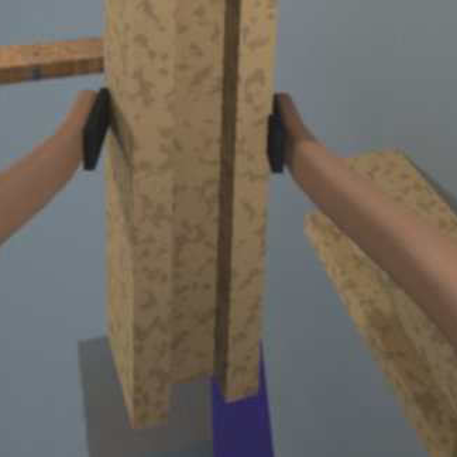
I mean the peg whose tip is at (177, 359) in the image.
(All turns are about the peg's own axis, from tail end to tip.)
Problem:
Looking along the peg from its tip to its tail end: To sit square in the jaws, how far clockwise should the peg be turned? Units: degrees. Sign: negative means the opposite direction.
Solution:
-19

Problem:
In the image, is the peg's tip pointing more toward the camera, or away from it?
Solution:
away

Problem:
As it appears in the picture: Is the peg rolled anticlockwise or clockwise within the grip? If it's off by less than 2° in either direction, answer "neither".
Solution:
anticlockwise

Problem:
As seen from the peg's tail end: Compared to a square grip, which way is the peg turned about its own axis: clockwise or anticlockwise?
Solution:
anticlockwise
